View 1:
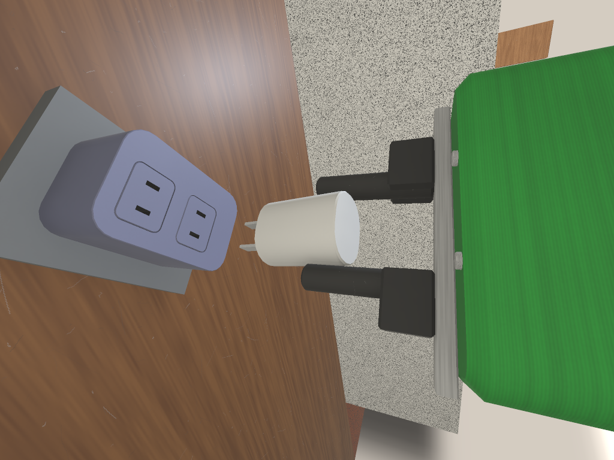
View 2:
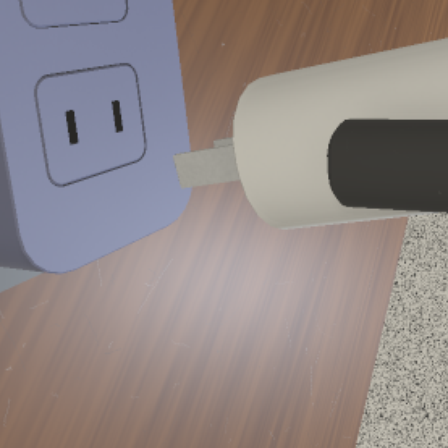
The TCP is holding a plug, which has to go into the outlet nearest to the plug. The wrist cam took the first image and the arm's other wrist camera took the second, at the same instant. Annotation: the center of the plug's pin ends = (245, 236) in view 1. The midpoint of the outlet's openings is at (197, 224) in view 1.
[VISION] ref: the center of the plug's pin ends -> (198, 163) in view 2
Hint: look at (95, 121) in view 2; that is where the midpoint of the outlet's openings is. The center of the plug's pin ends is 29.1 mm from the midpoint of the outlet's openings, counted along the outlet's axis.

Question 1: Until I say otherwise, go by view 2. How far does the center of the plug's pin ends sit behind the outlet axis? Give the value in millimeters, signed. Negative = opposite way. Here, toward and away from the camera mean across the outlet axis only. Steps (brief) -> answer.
View 2: leading end at (198, 163), outlet at (95, 121)
View 1: leading end at (245, 236), outlet at (197, 224)
Let g be the gap along the axis, d the offset away from view 2's camera, and s the offset downward in view 2
s ≈ 7.9 mm
In view 2 it looks 18.4 mm out along the axis: 0.7 g + 0.72 d - 0.02 s = 18.4
In view 1 it looks 6.6 mm across the axis (down is positive): -0.82 d + 0.58 s = 6.6
Solving: g = 29.0 mm, d = -2.5 mm
So: -2.5
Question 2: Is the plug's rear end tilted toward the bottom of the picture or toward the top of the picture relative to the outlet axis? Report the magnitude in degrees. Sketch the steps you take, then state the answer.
Leading end at (198, 163)
20 mm back along its center line: (287, 148)
If it were straight, that would be at (288, 166)
The difference has a component of 17.5 px toward the top of the picture
At about 5.53 px/mm, that's 17.5 / 5.53 = 3.2 mm
Its rear end leans asin(3.2 / 20) = 9° that way, so its leading end points toward the bottom of the picture
So: up, 9 degrees
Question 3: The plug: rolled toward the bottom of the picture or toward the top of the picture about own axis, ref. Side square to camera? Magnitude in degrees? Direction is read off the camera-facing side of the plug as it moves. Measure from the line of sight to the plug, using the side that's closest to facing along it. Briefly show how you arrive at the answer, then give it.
Across its leading end, its midline runs from (194, 147) to (202, 178)
Square to the camera, that would run from (196, 146) to (201, 179)
So it's rolled about 8° toward the bottom of the picture
So: down, 8 degrees
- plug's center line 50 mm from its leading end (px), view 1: (329, 229)
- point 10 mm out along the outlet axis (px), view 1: (211, 224)
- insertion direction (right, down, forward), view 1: [-0.92, -0.01, 0.40]
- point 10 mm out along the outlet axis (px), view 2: (132, 121)
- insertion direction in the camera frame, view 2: [-0.92, -0.01, 0.40]
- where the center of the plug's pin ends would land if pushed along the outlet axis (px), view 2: (85, 159)
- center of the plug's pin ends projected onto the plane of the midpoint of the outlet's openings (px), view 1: (204, 235)
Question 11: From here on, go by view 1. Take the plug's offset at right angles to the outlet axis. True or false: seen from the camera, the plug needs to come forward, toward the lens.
True
